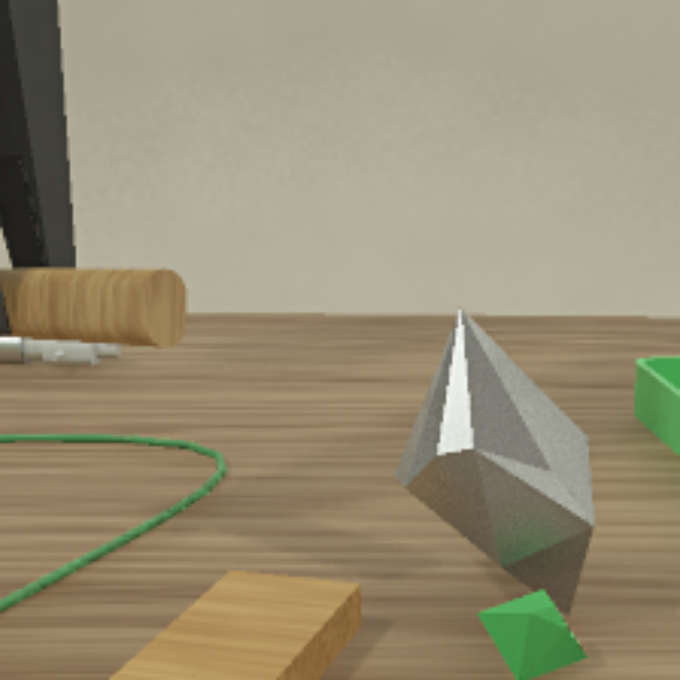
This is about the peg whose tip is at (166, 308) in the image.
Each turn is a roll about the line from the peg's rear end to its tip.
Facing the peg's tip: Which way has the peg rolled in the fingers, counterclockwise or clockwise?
clockwise
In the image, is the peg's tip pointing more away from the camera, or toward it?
toward
